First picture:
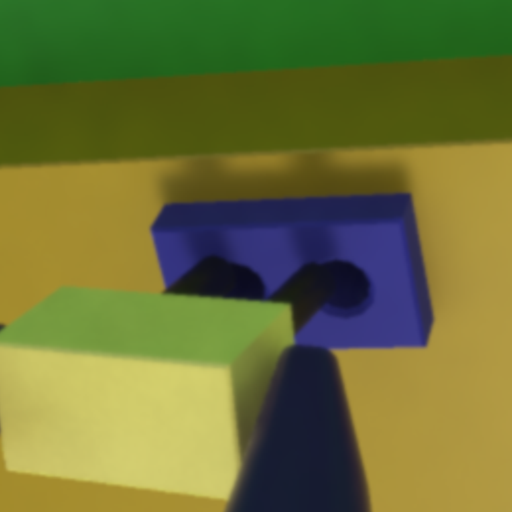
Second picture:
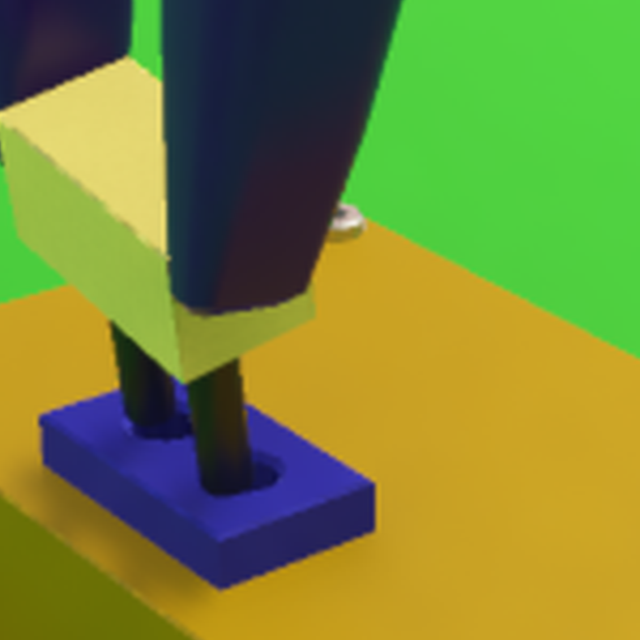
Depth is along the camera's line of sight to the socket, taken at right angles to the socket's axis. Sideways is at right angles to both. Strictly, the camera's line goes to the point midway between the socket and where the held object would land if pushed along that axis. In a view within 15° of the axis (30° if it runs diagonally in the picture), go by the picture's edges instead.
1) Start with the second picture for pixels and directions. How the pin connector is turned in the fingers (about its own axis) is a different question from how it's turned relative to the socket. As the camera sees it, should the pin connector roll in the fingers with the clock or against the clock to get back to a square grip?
with the clock
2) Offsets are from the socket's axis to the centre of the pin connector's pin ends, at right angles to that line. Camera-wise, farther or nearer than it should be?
Nearer
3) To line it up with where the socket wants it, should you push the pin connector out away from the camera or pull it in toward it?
Push out
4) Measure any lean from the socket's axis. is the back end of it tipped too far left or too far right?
left
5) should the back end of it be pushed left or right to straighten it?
right
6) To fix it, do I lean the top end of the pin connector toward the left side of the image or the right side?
Right side
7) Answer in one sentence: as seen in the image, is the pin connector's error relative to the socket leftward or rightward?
Its error is leftward.
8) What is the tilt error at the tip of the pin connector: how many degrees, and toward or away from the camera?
14° away from the camera
